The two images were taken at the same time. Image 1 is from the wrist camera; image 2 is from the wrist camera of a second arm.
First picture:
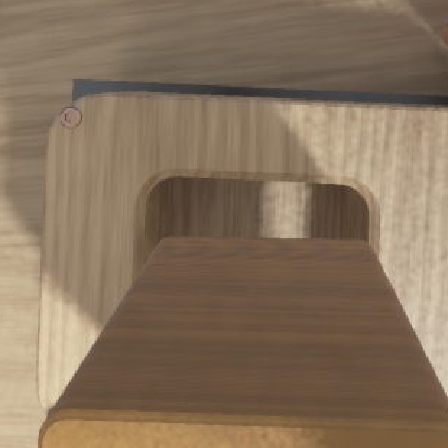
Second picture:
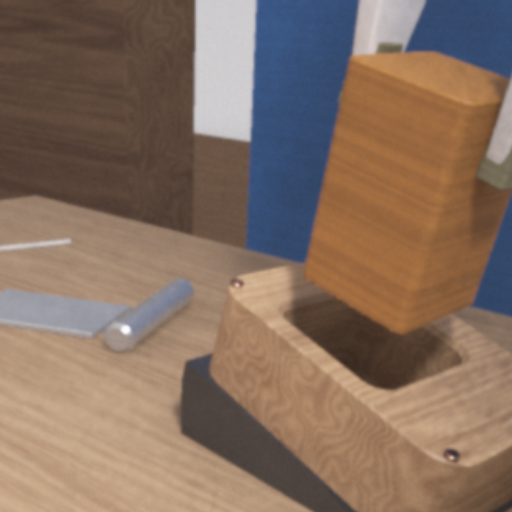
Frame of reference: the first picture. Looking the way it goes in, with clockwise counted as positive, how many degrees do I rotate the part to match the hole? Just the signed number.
+2.6
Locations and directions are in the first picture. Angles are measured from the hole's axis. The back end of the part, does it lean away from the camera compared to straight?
Yes
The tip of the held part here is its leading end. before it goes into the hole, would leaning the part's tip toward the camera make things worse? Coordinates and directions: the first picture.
yes
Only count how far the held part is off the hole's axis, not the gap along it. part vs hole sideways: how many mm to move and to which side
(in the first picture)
1 mm, left
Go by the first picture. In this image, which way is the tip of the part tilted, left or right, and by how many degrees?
Right, 3.7 degrees
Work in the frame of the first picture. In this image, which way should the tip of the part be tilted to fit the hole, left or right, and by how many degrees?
Left, 3.7 degrees
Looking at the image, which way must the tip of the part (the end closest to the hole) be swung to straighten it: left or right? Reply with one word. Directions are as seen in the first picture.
left
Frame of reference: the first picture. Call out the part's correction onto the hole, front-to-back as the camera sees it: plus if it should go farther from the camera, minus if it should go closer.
-4 mm
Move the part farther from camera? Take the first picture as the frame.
No
